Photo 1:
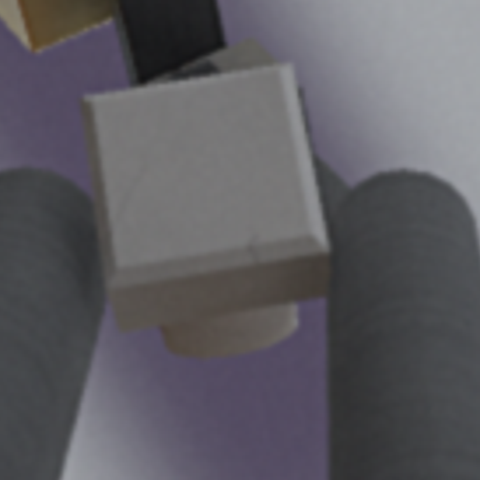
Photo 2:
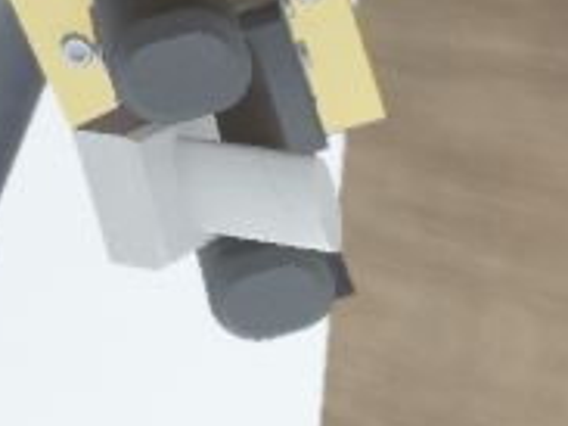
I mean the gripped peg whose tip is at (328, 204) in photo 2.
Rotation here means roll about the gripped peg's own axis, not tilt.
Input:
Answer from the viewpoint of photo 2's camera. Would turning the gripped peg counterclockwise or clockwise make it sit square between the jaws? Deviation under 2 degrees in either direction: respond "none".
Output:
Counterclockwise

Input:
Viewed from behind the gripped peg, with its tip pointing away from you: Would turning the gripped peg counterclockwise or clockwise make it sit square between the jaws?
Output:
Clockwise
